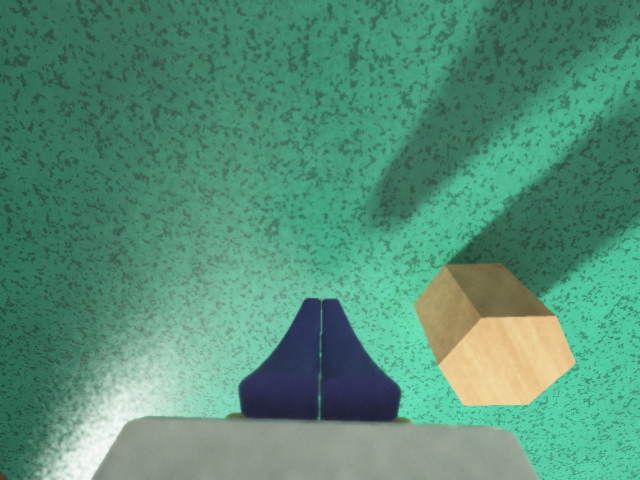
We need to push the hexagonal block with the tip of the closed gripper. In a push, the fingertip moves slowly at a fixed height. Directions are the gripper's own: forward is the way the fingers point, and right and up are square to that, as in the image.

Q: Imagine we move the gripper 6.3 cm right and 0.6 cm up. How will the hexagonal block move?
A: It slides, and turns clockwise by about 25° (seen from above).
